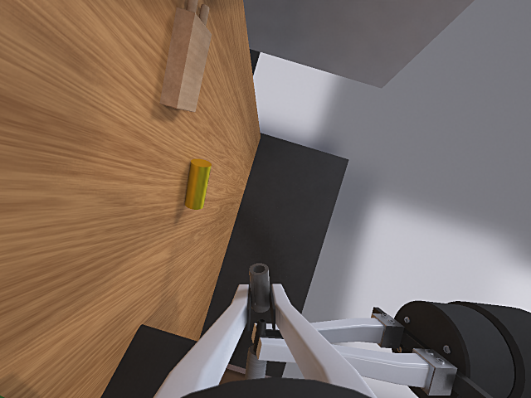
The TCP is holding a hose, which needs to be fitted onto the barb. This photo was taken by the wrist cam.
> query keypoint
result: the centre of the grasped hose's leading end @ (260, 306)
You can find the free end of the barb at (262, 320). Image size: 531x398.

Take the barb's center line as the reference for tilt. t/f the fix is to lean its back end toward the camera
false
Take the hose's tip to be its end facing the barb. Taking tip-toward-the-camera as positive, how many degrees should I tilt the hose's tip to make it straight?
19 degrees
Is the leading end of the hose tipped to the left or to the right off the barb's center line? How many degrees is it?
Right, 8°
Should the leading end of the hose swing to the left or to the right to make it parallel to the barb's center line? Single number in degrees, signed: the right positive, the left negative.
-8
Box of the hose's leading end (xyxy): [251, 299, 269, 313]
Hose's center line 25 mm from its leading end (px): (259, 270)
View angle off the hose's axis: 46°
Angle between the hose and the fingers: 68°
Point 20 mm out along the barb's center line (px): (266, 287)
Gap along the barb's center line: 10 mm
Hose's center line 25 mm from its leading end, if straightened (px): (266, 263)
